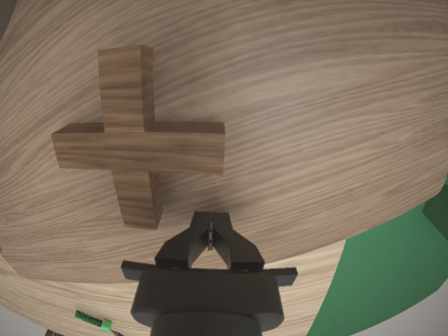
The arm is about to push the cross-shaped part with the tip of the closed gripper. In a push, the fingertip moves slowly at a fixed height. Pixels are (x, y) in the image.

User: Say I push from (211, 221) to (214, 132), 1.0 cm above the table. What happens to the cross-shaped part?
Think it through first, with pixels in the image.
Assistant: In the image, it goes mostly up.
The center of mass is at (132, 145).
The push's line passes right of the center of mass.
Pushing up, right of the center of mass, turns it counterclockwise.
Answer: It slides, and turns counterclockwise by about 25° (seen from above).
